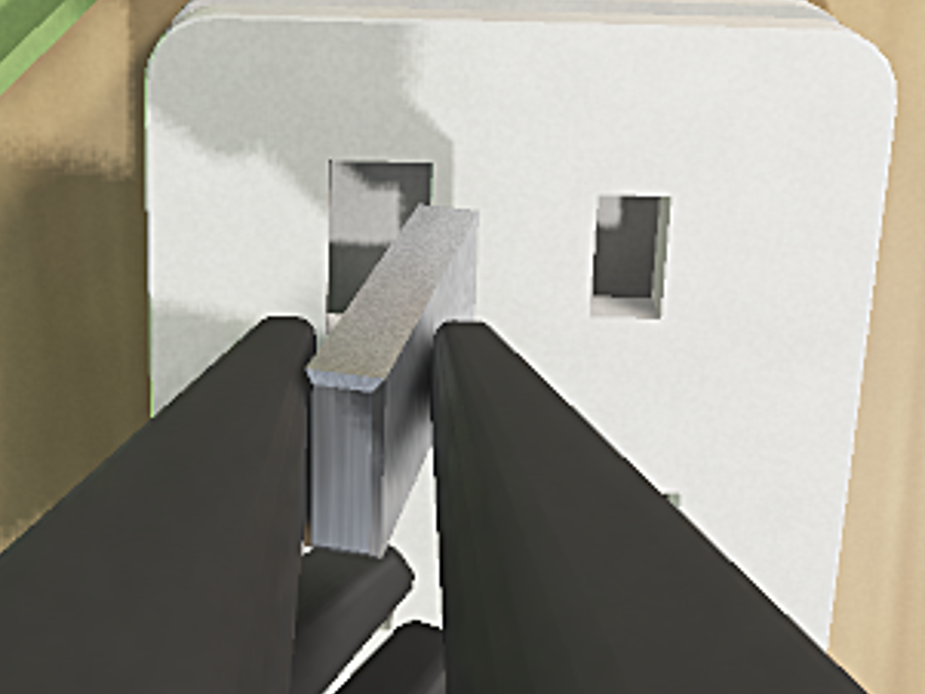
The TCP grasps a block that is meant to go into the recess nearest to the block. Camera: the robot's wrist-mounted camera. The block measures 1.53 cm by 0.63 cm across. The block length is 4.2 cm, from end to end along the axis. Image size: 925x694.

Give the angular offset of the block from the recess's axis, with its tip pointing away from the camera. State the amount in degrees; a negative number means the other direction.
1
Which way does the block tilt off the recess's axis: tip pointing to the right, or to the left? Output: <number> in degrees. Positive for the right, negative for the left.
14
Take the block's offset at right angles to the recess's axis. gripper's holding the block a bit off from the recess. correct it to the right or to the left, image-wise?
to the left
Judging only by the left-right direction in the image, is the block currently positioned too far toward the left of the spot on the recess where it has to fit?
No
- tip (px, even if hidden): [448, 274]
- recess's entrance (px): [378, 250]
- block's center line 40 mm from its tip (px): [347, 458]
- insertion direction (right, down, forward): [0.02, -0.27, 0.96]
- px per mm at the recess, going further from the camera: 8.6
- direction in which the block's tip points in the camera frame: [0.26, -0.26, 0.93]
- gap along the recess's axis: 7.6 mm
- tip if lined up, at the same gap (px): [378, 277]
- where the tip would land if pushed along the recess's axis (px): [445, 248]
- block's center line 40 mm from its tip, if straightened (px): [469, 469]
